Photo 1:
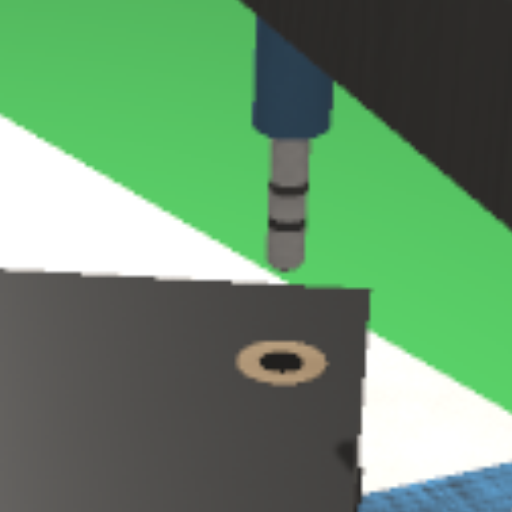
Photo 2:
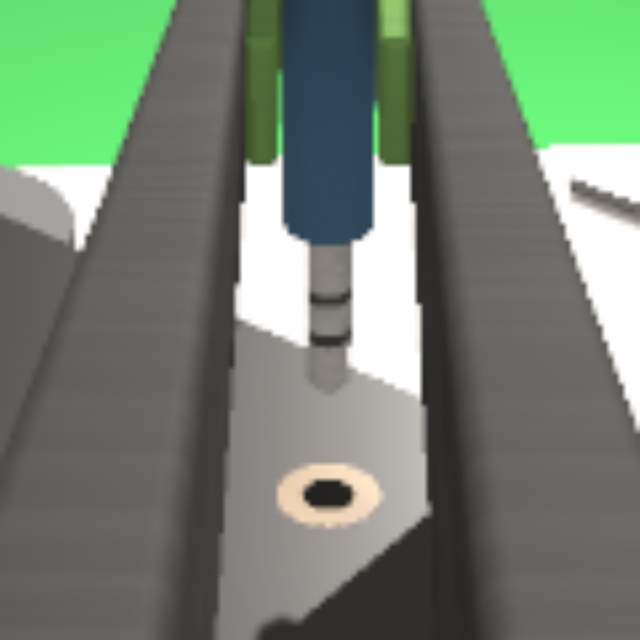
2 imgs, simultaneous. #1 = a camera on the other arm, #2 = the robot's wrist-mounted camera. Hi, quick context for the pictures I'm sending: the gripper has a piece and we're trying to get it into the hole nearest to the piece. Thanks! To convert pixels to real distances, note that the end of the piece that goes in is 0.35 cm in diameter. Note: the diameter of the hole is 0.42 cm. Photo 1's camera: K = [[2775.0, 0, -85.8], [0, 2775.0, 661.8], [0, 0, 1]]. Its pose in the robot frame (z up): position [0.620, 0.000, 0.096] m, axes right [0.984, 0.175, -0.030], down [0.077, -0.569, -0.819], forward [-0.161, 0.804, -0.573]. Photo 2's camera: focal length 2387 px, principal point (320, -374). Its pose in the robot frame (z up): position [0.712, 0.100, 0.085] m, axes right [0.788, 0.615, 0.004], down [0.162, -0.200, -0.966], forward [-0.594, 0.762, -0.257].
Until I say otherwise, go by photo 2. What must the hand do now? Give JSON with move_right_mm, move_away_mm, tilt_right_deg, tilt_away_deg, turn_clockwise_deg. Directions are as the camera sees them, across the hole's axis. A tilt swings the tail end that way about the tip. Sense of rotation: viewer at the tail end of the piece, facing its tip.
{"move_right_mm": 0.1, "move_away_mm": -0.2, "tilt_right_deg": 0, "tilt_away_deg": 0, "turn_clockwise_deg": 0}
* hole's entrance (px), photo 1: (281, 362)
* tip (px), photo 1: (284, 265)
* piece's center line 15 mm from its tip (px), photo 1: (292, 113)
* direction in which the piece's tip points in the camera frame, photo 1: [0.03, 0.82, 0.57]
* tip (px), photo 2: (328, 382)
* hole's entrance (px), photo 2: (328, 495)
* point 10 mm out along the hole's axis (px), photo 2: (329, 384)
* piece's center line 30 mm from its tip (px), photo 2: (329, 33)
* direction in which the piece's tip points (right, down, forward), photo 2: [0.00, 0.97, 0.26]
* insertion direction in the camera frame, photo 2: [0.00, 0.97, 0.26]
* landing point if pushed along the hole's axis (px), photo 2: (327, 493)
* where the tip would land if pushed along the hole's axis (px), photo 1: (279, 361)
